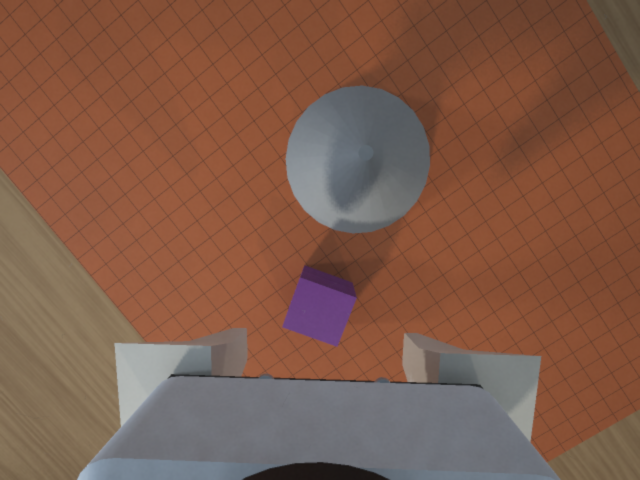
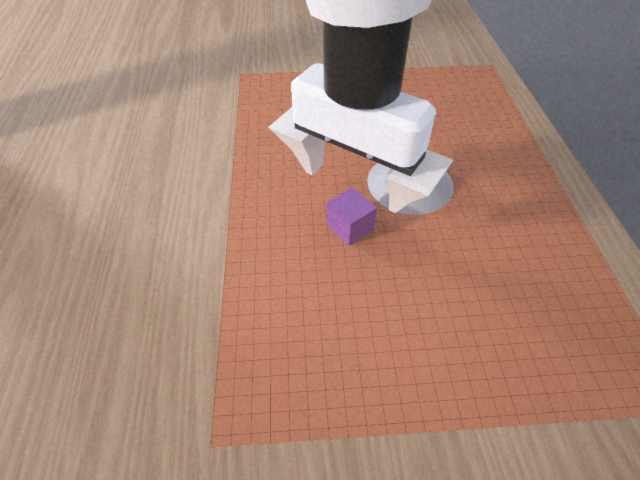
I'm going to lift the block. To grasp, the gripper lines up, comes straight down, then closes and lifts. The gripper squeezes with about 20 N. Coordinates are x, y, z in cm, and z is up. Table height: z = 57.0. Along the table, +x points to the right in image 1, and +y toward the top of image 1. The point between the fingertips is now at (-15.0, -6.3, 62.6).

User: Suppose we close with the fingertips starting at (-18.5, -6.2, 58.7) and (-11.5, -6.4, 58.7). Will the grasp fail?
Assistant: No.
